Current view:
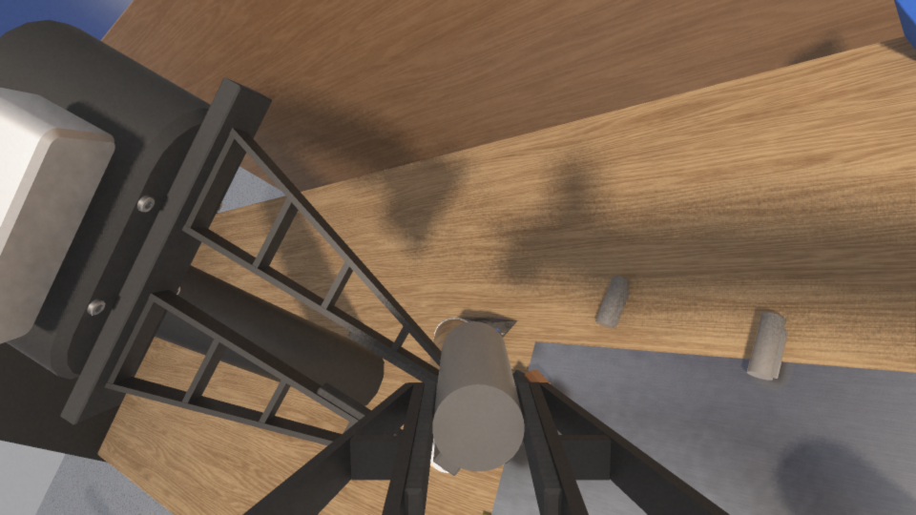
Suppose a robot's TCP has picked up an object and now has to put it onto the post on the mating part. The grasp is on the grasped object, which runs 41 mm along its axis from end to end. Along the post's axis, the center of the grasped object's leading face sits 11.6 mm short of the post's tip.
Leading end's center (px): [474, 352]
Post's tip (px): [447, 465]
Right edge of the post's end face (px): [453, 465]
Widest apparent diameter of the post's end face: 13 px
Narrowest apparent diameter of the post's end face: 12 px
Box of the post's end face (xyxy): [440, 459, 453, 471]
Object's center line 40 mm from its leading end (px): [478, 426]
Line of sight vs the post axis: 28 degrees
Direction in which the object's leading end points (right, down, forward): [0.01, -0.14, 0.99]
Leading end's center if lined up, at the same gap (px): [445, 489]
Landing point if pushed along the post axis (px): [473, 338]
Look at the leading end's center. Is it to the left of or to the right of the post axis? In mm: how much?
Right, 6.1 mm
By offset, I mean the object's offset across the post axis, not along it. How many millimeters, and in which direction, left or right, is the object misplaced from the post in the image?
6.1 mm, right
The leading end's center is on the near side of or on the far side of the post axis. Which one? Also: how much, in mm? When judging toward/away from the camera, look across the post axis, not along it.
Near side, 34.2 mm
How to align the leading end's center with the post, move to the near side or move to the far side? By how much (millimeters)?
Far side, 34.2 mm
